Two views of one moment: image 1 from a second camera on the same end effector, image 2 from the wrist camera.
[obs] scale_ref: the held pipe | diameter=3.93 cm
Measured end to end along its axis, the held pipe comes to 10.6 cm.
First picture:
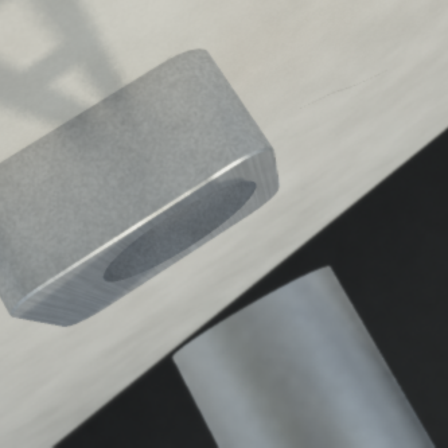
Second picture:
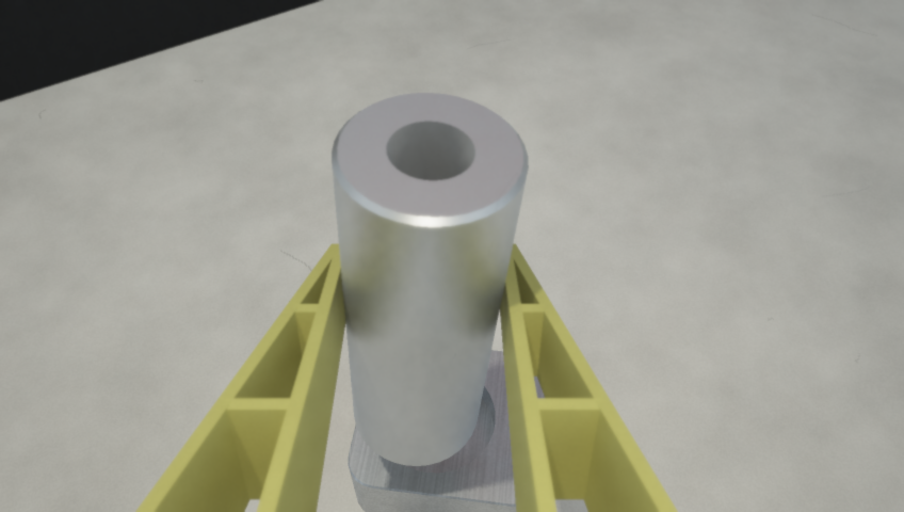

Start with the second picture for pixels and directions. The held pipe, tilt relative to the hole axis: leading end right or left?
Left

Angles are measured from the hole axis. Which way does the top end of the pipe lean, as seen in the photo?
Right

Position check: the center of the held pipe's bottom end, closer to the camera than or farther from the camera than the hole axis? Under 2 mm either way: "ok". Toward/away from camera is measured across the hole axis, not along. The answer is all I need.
Closer

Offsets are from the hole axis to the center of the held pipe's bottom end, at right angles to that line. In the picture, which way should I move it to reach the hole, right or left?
right

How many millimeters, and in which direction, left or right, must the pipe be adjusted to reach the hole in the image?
6.3 mm, right
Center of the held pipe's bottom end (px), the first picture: (252, 312)
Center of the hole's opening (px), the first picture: (181, 232)
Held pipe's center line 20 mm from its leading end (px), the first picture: (298, 395)
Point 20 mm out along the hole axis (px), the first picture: (226, 303)
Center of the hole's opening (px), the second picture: (435, 415)
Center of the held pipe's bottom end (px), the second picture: (416, 406)
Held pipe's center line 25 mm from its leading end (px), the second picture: (418, 364)
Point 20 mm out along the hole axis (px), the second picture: (435, 386)
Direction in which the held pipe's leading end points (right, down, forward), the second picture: [-0.06, 0.65, 0.76]
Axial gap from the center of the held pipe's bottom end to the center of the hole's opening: 25.9 mm
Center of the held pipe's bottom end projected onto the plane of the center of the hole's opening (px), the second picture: (418, 442)
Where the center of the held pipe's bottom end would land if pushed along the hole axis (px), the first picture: (191, 214)
